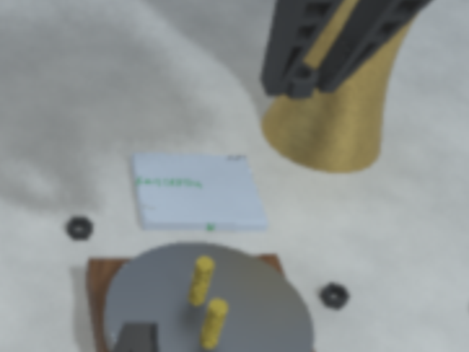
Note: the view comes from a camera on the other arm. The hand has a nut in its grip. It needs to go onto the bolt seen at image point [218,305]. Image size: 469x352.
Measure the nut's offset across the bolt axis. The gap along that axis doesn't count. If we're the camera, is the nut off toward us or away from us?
away from us
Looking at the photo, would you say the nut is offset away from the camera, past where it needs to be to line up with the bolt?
Yes
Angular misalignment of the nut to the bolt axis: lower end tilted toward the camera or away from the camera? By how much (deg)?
Away, 2°
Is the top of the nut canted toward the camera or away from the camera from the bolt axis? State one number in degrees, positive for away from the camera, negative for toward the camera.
-2
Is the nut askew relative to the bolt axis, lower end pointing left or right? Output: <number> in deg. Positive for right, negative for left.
3
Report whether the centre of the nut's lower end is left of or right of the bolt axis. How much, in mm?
Right, 2.9 mm
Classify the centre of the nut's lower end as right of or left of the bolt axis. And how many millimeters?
Right, 2.9 mm
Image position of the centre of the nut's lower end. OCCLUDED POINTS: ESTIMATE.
[295, 89]
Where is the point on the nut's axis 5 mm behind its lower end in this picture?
[299, 72]
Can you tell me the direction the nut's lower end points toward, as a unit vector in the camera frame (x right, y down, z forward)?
[-0.05, 0.69, 0.72]
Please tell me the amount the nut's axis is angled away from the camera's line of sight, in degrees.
58°
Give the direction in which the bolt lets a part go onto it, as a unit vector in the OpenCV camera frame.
[-0.12, 0.70, 0.71]
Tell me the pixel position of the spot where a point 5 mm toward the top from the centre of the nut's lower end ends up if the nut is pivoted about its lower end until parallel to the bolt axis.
[300, 72]
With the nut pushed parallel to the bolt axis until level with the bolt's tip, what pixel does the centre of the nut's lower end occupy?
[235, 281]
